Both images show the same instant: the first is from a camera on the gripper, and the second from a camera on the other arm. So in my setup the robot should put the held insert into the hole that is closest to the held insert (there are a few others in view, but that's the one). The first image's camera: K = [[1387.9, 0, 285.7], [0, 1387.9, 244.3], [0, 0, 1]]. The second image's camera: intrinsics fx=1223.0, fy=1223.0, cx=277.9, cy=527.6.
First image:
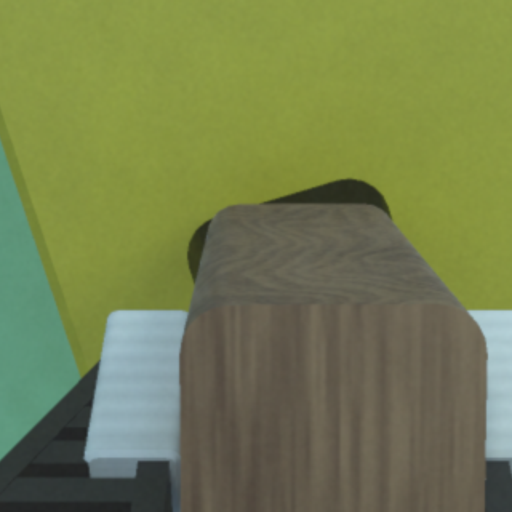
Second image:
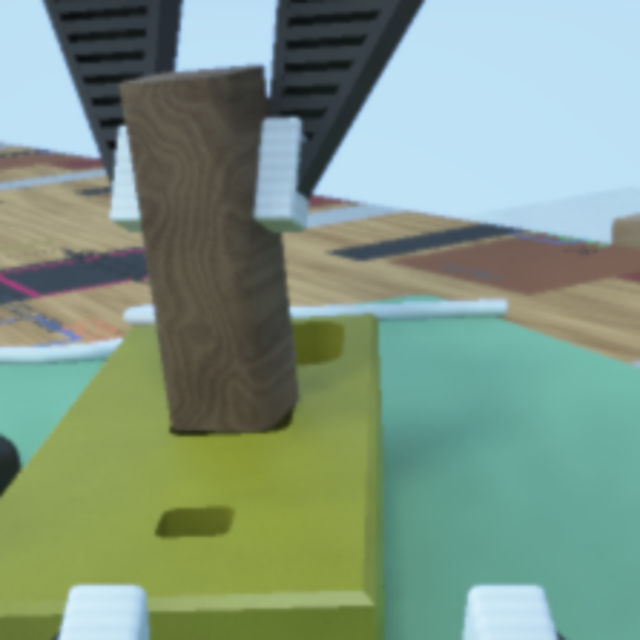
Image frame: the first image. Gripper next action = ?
Twist the held insert 17° anticlockwise, as seen from its rear end. Then push it straight in.

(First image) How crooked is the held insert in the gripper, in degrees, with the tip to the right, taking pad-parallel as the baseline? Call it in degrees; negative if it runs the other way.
-1
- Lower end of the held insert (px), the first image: [300, 296]
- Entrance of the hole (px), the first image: [306, 296]
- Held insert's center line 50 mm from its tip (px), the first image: [320, 393]
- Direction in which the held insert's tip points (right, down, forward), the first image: [-0.03, -0.14, 0.99]
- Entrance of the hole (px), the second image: [233, 415]
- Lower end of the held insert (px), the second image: [236, 412]
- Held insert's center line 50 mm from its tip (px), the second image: [206, 175]
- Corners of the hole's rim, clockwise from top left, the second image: [183, 400], [297, 394], [289, 431], [164, 437]
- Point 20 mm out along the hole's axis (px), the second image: [225, 324]
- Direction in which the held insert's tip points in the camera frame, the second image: [0.11, 0.91, 0.41]
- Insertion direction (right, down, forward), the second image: [0.07, 0.92, 0.39]
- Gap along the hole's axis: 0.7 mm
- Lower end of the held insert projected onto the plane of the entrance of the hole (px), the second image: [236, 415]
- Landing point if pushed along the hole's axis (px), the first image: [300, 295]

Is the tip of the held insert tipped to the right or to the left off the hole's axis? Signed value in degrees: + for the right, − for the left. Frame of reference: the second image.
2

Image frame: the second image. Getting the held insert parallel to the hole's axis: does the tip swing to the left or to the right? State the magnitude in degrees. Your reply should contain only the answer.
Left, 2°
